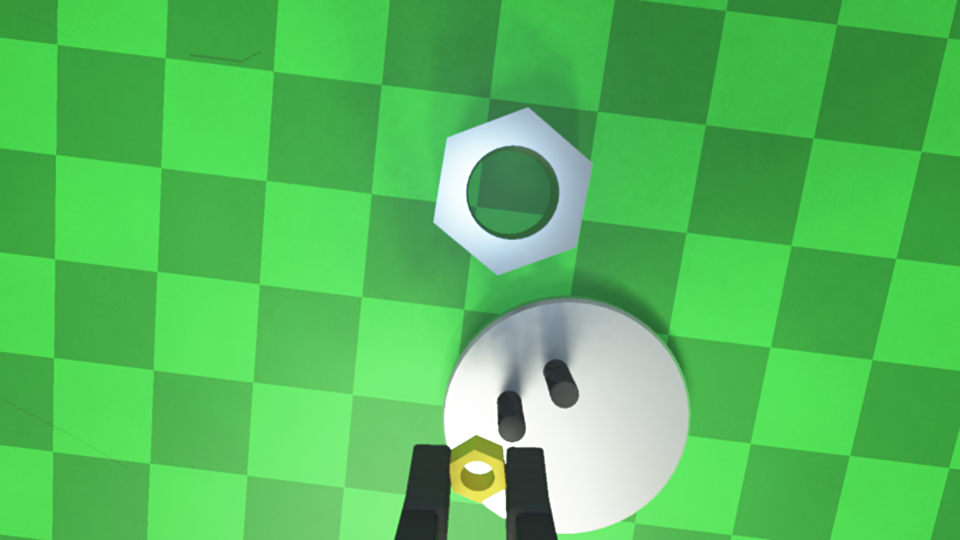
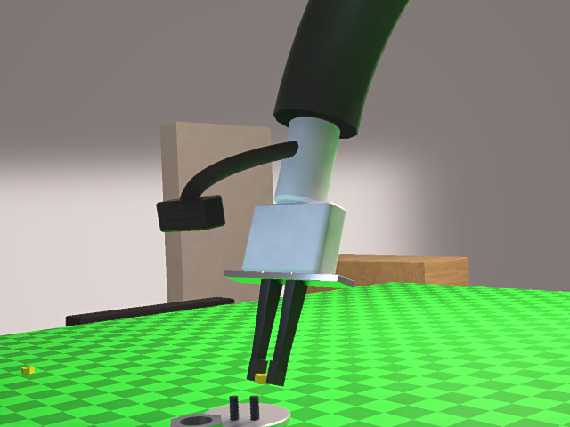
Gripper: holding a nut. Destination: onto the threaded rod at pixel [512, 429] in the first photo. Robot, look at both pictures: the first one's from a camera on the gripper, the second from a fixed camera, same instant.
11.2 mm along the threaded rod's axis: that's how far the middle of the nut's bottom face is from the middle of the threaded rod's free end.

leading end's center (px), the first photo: (478, 459)
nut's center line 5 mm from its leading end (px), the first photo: (477, 472)
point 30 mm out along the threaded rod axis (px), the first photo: (518, 491)
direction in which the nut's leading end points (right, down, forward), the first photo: [0.05, -0.27, 0.96]
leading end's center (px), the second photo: (263, 383)
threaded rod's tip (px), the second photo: (254, 396)
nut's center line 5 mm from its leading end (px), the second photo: (263, 377)
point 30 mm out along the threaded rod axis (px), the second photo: (252, 359)
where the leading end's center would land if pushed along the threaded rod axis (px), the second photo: (263, 397)
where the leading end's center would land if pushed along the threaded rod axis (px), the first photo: (479, 438)

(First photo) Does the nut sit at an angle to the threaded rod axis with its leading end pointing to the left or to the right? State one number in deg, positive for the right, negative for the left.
2

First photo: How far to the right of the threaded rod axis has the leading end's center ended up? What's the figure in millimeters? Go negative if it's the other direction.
-9

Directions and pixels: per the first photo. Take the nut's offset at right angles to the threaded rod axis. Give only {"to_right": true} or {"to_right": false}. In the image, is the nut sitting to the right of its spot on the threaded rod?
{"to_right": false}

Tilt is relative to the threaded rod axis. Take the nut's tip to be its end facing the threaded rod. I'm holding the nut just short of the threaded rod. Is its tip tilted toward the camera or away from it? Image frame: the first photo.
Toward the camera.

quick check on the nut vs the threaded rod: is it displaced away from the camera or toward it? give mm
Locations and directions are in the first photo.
away from the camera, 2 mm

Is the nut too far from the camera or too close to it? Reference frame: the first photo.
Too far from the camera, by 2 mm.
